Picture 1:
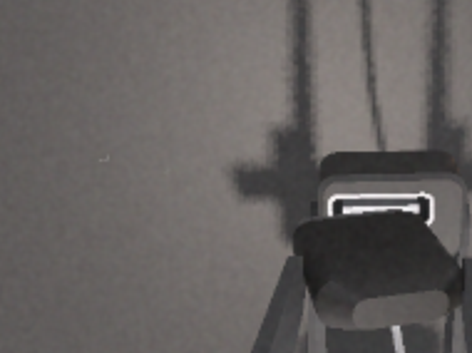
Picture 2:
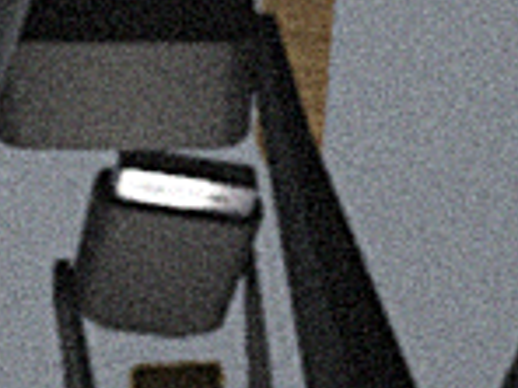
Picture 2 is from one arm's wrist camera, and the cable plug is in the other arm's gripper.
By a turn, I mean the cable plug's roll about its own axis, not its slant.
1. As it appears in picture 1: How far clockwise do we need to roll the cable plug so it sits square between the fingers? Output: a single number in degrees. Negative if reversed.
0
